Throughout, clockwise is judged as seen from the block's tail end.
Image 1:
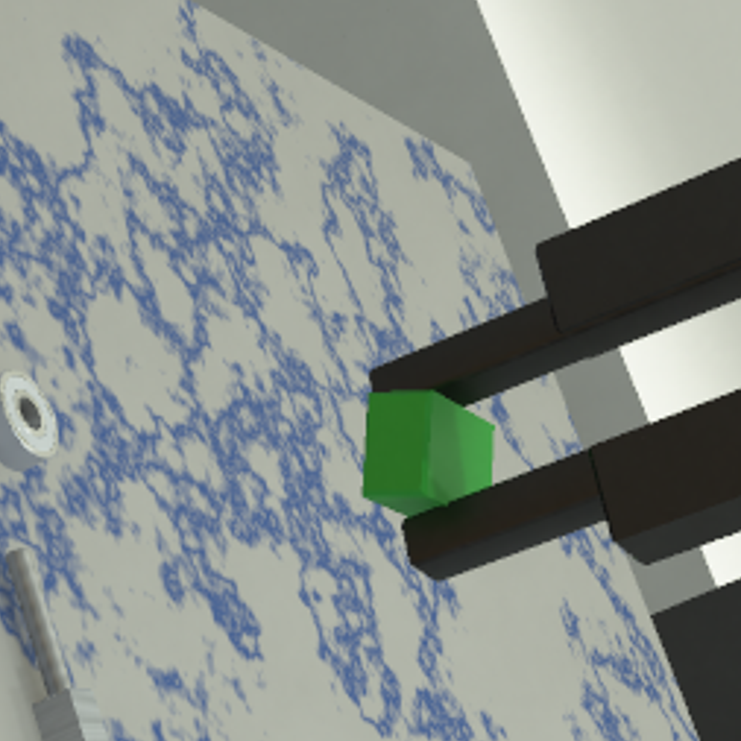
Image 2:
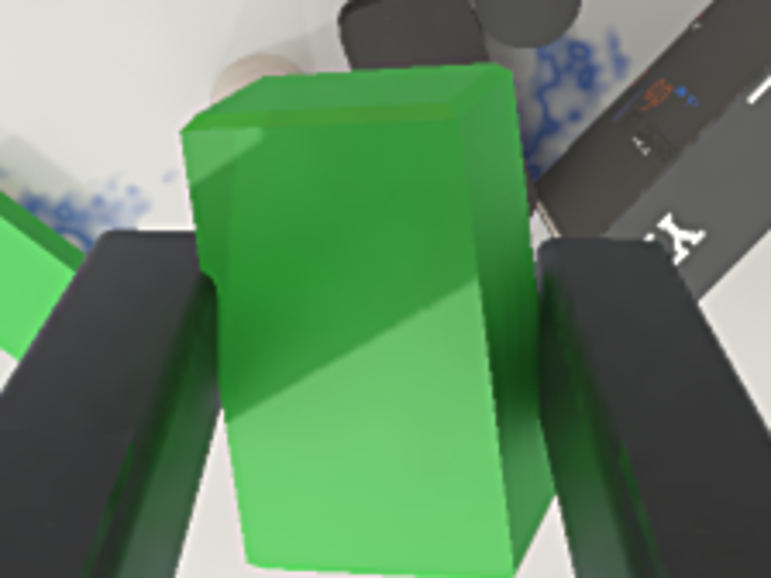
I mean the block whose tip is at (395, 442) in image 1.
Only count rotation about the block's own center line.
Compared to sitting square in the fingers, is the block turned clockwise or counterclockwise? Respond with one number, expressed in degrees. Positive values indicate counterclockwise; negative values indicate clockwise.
+19
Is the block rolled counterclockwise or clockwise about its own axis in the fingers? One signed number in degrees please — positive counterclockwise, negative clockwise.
+19
